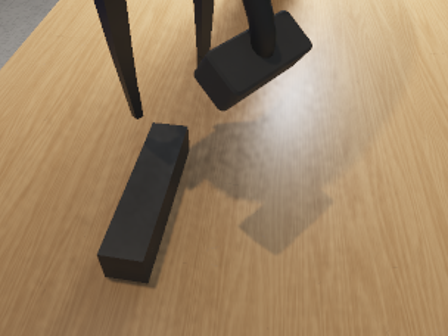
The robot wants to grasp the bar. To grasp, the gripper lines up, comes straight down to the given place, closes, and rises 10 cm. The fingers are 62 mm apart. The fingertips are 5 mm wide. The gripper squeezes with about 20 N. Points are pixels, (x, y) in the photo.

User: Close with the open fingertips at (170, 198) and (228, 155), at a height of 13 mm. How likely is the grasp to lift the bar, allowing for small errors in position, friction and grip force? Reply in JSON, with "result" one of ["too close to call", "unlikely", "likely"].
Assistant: {"result": "unlikely"}
